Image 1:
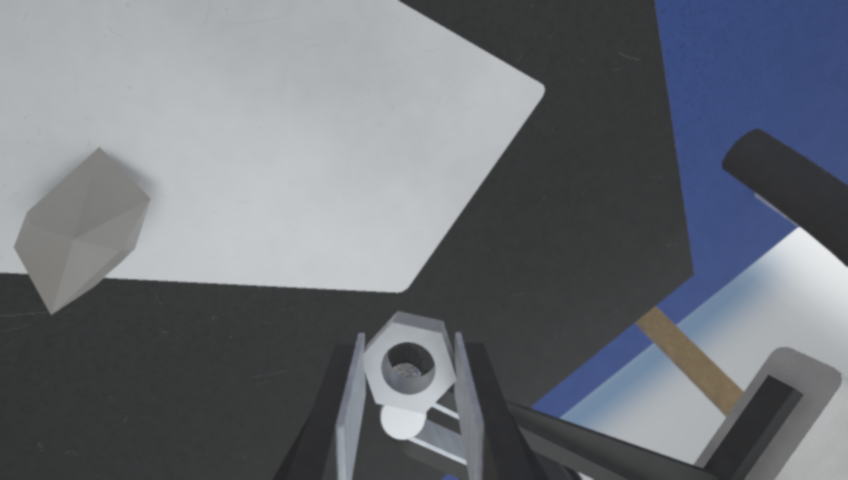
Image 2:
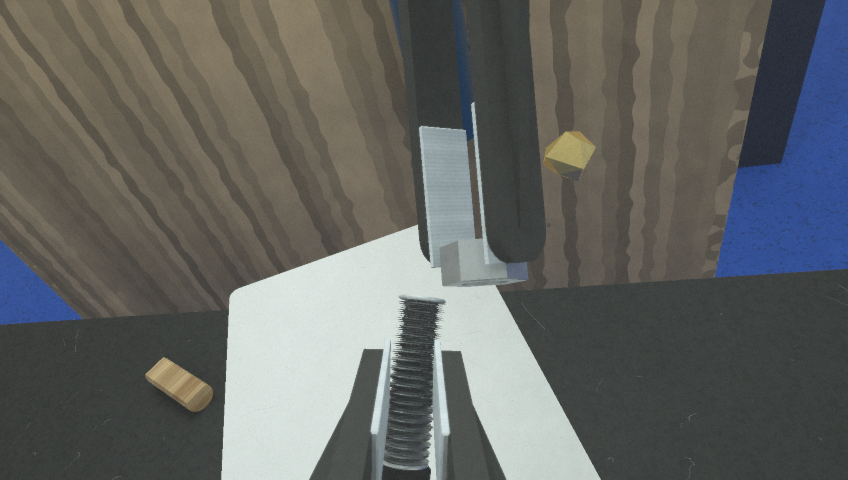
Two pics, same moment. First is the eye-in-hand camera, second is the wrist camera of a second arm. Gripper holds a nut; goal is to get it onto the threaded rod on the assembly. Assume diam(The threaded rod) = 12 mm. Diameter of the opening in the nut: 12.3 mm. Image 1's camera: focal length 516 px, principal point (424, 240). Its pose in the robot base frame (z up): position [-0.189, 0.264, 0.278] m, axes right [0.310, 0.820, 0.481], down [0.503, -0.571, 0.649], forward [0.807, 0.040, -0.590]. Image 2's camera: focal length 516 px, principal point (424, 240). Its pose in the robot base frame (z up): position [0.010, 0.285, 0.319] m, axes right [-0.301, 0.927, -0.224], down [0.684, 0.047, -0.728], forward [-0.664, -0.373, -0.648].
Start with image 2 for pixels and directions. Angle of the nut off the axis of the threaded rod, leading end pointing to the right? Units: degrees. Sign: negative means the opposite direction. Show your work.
Leading end at (484, 283)
10 mm back along its center line: (481, 245)
If it were straight, that would be at (488, 245)
The difference has a component of 6.7 px to the left
At about 3.85 px/mm, that's 6.7 / 3.85 = 1.7 mm
Its tail end leans asin(1.7 / 10) = 10° that way, so its leading end points to the right
So: 10
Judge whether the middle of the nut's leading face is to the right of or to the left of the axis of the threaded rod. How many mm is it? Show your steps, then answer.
Leading end at (484, 283), threaded rod at (422, 297)
Gap along the axis ≈ 5.8 mm
Pushed straight on, it lands at (482, 305)
Its miss has a component of 60.8 px to the right
Scale that way ≈ 4.03 px/mm
Offset = 60.8 / 4.03 = 15.1 mm
So: Right, 15.1 mm
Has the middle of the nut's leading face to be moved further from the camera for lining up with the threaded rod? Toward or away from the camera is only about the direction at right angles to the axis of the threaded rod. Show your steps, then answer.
Image 2: leading end at (484, 283), threaded rod at (422, 297)
Image 1: leading end at (412, 353), threaded rod at (402, 417)
Let g be the gap along the axis, d the offset away from image 2's camera, and s the offset to the right in image 2
s ≈ 15.1 mm
In image 2 it looks 5.4 mm out along the axis: 1.0 g - 0.05 d = 5.4
In image 1 it looks 1.6 mm across the axis (right is positive): -0.82 d + 0.57 s = 1.6
Solving: g = 5.8 mm, d = 8.5 mm
So: No
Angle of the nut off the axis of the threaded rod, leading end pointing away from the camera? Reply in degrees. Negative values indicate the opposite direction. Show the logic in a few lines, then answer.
Leading end at (484, 283)
10 mm back along its center line: (481, 245)
If it were straight, that would be at (488, 245)
The difference has a component of 0.1 px nearer to the camera
At about 0.66 px/mm, that's 0.1 / 0.66 = 0.2 mm
Its tail end leans asin(0.2 / 10) = 1° that way, so its leading end points further from the camera
So: 1
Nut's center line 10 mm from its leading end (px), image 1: (408, 368)
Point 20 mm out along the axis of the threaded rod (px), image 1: (401, 446)
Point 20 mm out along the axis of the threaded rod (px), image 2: (431, 216)
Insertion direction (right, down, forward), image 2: [-0.11, 0.98, -0.16]
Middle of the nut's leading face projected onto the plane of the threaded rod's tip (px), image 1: (412, 349)
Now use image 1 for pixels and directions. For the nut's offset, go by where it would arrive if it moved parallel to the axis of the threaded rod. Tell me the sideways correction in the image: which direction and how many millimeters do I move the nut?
Left, 2.4 mm
